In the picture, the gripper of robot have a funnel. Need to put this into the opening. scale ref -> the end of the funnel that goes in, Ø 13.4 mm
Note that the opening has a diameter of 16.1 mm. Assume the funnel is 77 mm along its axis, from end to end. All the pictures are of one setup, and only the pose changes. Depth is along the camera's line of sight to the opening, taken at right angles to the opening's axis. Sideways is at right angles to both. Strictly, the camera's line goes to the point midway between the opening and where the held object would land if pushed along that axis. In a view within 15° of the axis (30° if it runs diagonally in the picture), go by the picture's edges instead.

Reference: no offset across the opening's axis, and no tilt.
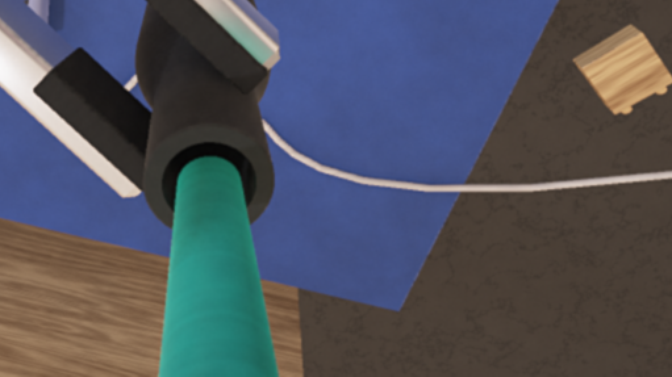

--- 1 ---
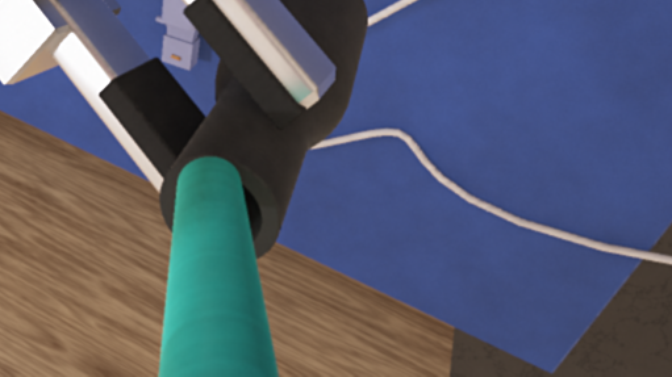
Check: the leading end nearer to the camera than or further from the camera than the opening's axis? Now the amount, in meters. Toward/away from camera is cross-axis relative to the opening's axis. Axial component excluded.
nearer, 0.0063 m

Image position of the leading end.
[209, 184]

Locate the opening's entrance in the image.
[217, 212]

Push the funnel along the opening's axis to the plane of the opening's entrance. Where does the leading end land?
[213, 176]

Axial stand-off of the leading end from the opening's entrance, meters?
0.0024 m

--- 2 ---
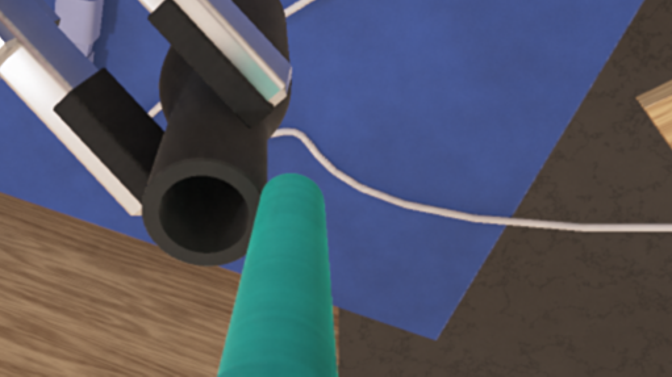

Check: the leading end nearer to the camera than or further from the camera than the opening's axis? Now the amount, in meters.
nearer, 0.0051 m

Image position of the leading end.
[292, 202]

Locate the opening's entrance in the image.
[203, 215]

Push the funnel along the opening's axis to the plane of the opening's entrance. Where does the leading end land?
[291, 196]

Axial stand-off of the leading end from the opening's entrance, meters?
0.0017 m
